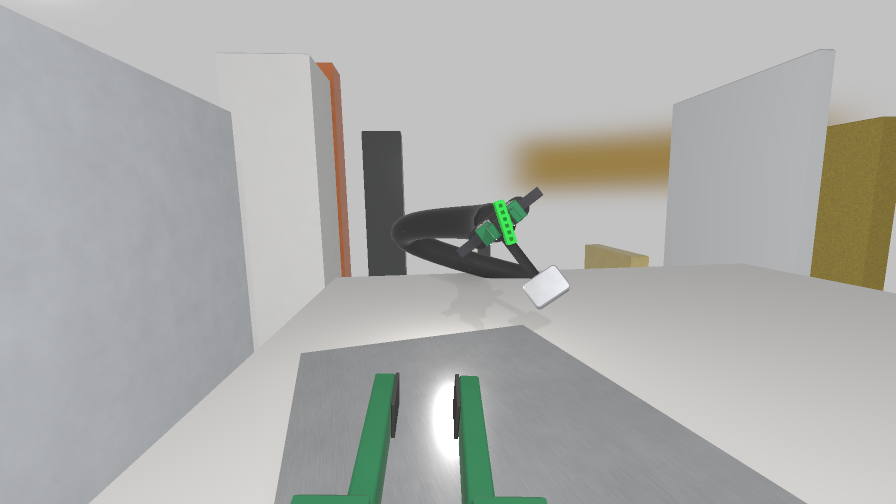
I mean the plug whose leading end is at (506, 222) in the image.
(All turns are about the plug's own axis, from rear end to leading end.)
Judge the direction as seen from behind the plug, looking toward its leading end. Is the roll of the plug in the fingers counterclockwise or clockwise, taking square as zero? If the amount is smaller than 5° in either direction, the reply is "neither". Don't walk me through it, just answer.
counterclockwise
